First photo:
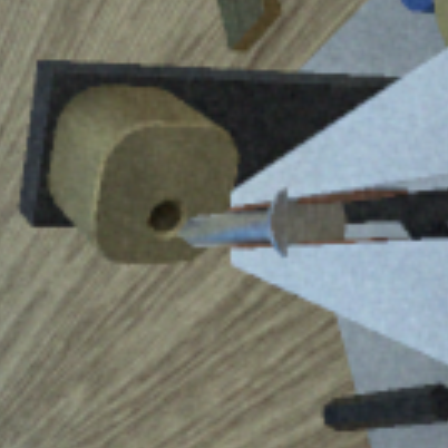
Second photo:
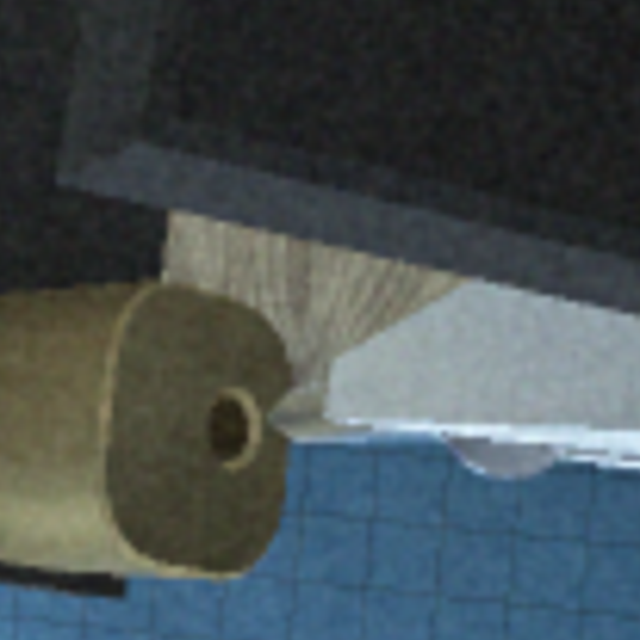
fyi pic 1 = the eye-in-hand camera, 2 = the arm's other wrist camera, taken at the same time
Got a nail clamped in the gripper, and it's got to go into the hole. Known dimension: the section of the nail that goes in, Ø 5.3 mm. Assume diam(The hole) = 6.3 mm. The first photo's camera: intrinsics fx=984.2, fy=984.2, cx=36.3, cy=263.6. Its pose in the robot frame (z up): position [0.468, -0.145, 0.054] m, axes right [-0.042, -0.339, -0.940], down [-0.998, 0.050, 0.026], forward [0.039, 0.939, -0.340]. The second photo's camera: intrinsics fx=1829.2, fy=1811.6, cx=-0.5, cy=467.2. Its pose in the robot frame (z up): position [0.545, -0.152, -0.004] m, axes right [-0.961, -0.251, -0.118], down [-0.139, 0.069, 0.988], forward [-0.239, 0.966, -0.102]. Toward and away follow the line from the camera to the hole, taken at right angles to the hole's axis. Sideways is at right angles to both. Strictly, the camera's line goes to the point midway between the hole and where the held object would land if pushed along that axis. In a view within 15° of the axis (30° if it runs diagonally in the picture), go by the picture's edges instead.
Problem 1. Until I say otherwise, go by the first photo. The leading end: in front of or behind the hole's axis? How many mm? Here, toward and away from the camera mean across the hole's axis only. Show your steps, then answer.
The first photo: leading end at (179, 233), hole at (167, 219)
The second photo: leading end at (269, 417), hole at (235, 428)
Let g be the gap along the axis, d the offset away from the first photo's camera, and s the offset downward in the first photo
s ≈ 0.5 mm
In the first photo it looks 3.2 mm out along the axis: 0.58 g + 0.81 d = 3.2
In the second photo it looks -1.0 mm across the axis (down is positive): -0.67 d + 0.74 s = -1.0
Solving: g = 2.7 mm, d = 2.0 mm
=> behind, 2.0 mm

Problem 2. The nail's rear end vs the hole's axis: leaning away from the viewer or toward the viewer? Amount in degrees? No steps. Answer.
toward, 19°

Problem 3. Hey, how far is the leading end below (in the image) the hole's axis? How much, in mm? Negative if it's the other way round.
0.5

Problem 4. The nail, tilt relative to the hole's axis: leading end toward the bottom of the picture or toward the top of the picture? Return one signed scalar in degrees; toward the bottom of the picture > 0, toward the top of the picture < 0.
18
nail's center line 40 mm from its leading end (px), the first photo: (300, 223)
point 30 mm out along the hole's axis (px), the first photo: (251, 296)
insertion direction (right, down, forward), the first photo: [-0.32, -0.44, 0.84]
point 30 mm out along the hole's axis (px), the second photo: (510, 425)
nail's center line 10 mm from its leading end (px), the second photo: (316, 414)
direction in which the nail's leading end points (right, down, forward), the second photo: [-0.28, 0.01, 0.96]
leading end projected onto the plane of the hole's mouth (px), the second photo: (247, 418)
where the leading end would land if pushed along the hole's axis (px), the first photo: (172, 227)
